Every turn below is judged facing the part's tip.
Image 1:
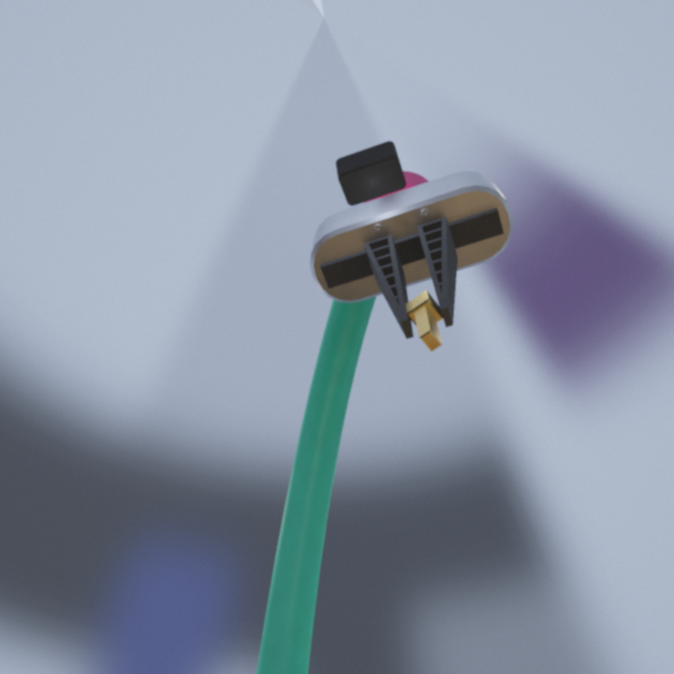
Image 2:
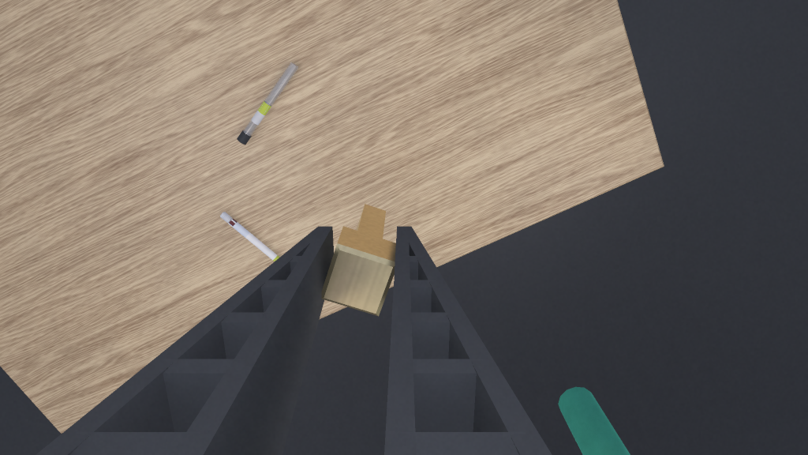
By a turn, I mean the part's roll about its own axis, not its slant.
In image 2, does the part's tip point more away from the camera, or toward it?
Away
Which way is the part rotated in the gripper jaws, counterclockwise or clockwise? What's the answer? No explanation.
Counterclockwise
